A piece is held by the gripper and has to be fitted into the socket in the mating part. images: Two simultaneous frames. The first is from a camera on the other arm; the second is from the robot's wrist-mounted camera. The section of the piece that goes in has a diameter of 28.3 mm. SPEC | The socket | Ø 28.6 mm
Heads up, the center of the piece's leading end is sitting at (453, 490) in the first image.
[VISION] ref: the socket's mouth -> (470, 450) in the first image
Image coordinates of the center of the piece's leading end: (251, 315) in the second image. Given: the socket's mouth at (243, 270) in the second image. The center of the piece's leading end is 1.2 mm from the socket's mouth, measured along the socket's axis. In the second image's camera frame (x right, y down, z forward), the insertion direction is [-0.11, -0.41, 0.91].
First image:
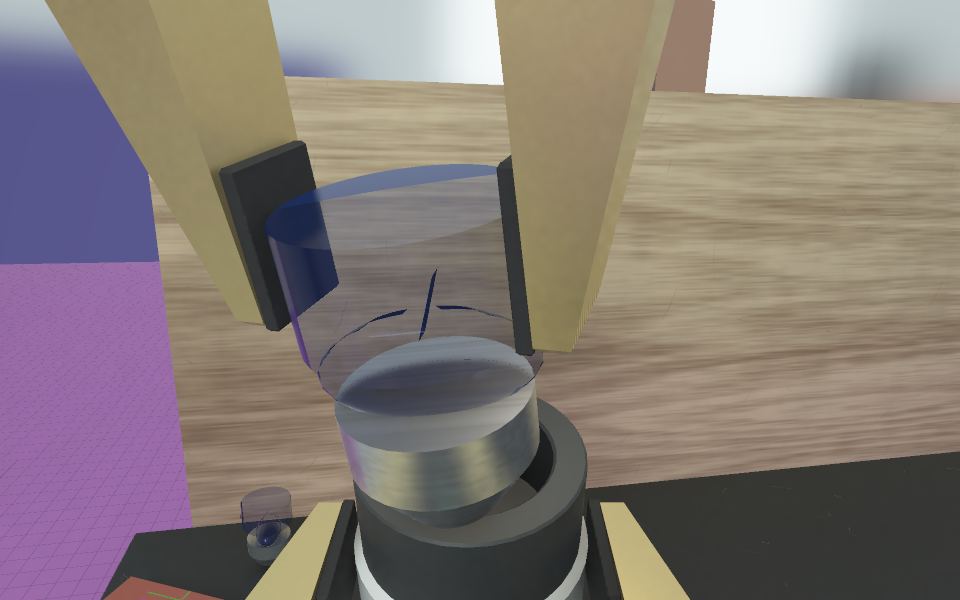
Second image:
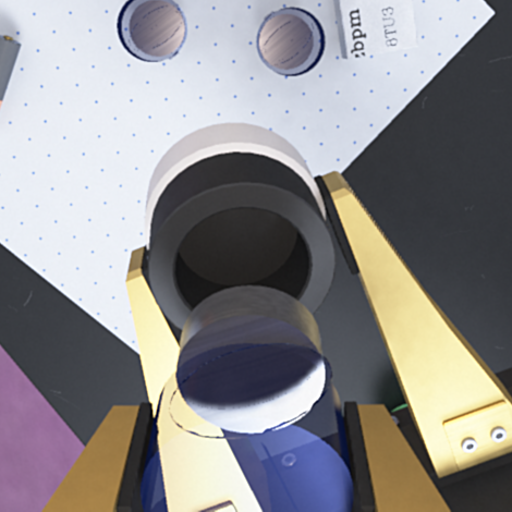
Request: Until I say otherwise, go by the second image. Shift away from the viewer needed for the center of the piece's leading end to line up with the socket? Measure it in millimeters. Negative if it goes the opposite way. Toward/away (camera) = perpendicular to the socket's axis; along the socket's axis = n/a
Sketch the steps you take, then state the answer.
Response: The second image: tip at (251, 315), socket at (243, 270)
The first image: tip at (453, 490), socket at (470, 450)
Let g be the gap along the axis, d the offset away from the second image's camera, and s the offset to the right in the second image
s ≈ 0.2 mm
In the second image it looks 9.9 mm out along the axis: 0.52 g + 0.85 d = 9.9
In the first image it looks -6.0 mm out along the axis: 0.75 g - 0.64 d - 0.18 s = -6.0
Solving: g = 1.3 mm, d = 10.8 mm
Answer: -10.8

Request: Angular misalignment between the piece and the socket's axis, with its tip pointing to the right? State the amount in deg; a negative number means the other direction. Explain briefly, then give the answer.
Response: Tip at (251, 315)
30 mm back along its center line: (249, 417)
If it were straight, that would be at (268, 414)
The difference has a component of 19.6 px to the left
At about 5.72 px/mm, that's 19.6 / 5.72 = 3.4 mm
Its rear end leans asin(3.4 / 30) = 7° that way, so its tip points to the right
Answer: 7
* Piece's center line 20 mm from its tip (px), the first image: (434, 383)
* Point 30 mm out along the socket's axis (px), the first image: (467, 294)
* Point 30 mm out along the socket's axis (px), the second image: (258, 361)
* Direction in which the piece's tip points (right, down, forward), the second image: [0.00, -0.42, 0.91]
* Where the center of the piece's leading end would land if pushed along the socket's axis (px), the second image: (251, 312)
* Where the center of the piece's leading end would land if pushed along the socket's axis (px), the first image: (453, 496)

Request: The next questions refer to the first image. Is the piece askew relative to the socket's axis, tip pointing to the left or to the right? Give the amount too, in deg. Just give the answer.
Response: 6 degrees right

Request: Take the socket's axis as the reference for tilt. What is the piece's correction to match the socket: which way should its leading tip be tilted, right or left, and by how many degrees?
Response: Left, 6 degrees
